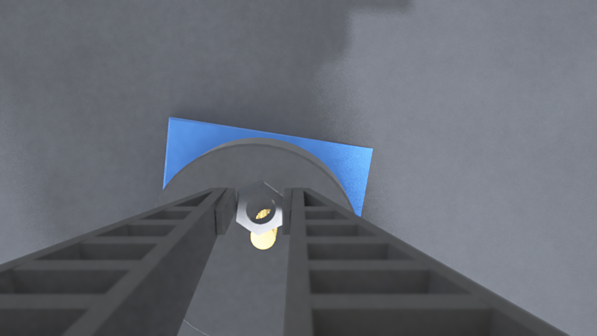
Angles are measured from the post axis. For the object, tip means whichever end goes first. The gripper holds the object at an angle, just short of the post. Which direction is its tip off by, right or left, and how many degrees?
Left, 11.2 degrees

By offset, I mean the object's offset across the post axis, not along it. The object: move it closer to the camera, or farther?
Farther

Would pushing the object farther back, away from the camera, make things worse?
No

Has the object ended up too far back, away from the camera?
No

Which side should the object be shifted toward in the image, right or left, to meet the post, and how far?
Right, 4.3 mm

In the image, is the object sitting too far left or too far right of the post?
Left

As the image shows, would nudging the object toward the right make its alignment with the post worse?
No

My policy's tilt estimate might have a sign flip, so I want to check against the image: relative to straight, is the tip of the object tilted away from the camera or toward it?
The tip is tilted away from the camera.

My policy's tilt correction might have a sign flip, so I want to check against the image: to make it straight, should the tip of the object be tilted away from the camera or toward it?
The tip should be tilted toward the camera.
